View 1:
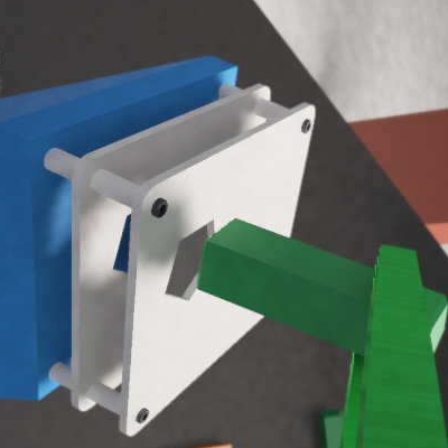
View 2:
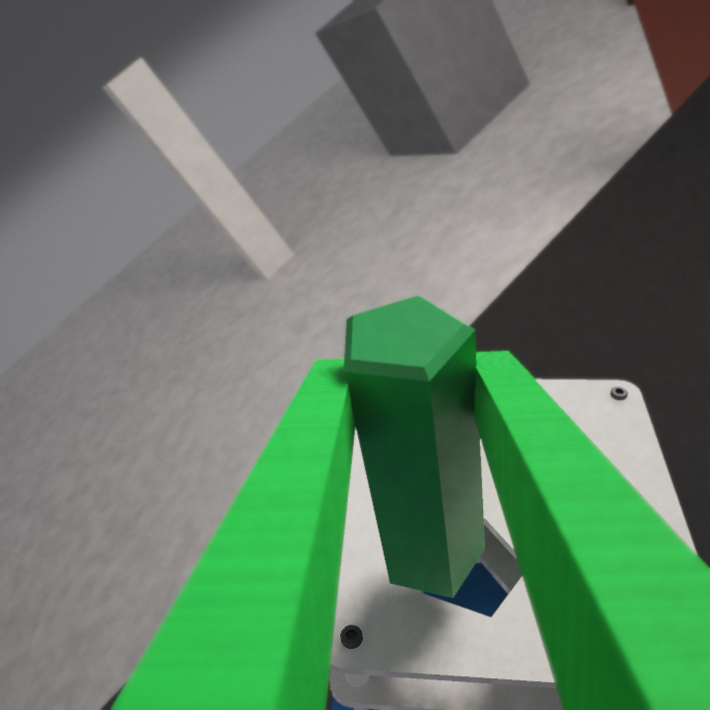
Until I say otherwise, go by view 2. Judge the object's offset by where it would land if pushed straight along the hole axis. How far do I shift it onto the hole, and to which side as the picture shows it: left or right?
7 mm to the right
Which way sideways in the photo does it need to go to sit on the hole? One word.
right
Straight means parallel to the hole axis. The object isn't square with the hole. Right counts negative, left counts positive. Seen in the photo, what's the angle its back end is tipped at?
4°
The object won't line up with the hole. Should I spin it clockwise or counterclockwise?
Spin it 5° clockwise.
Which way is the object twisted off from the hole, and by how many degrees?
Counterclockwise, 5°
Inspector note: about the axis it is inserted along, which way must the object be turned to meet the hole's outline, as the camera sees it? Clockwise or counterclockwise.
clockwise
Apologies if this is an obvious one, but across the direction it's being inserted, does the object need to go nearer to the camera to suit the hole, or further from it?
further
